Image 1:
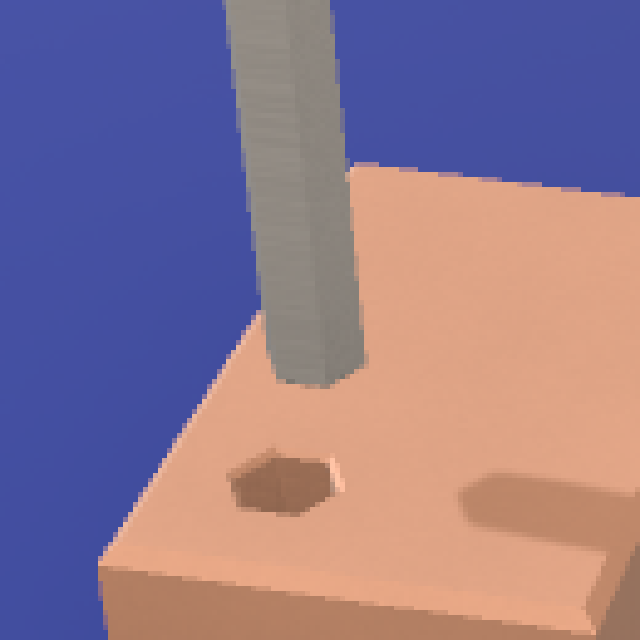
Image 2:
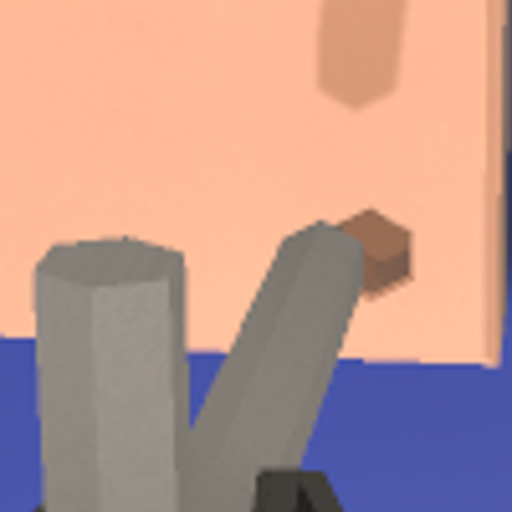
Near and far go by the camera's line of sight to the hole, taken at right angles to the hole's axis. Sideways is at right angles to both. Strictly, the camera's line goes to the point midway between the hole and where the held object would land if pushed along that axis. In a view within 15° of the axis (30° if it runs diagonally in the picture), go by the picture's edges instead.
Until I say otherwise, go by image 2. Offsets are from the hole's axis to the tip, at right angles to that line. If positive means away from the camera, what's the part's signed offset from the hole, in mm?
-1.3 mm
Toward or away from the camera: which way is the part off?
Toward the camera
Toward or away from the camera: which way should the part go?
Away from the camera
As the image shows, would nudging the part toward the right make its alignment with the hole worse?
No
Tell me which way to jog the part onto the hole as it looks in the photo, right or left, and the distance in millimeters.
Right, 3.3 millimeters
